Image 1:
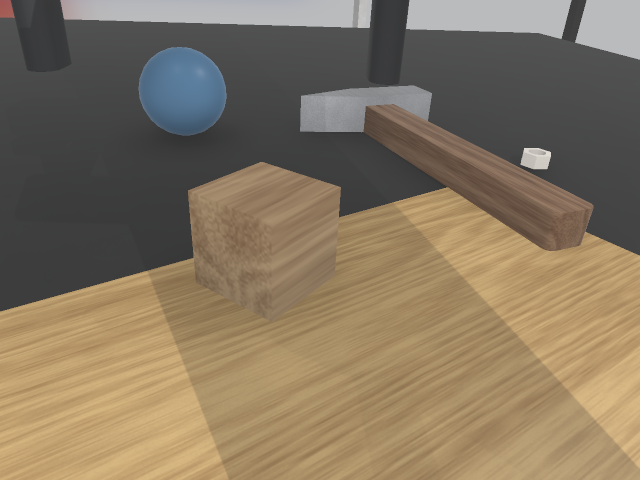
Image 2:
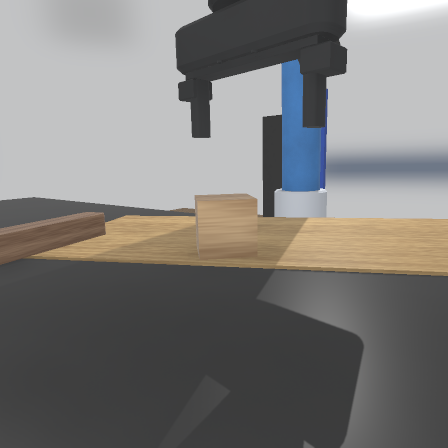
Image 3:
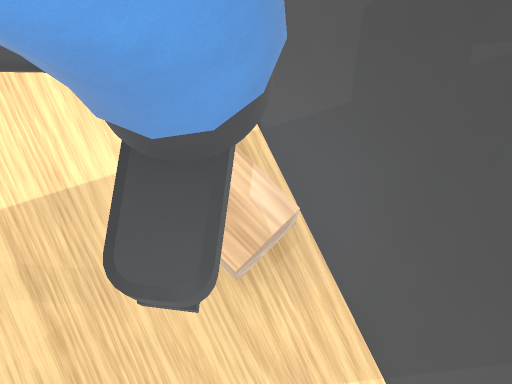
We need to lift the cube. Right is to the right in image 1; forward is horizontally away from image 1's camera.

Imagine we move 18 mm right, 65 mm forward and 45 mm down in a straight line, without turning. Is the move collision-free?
Yes
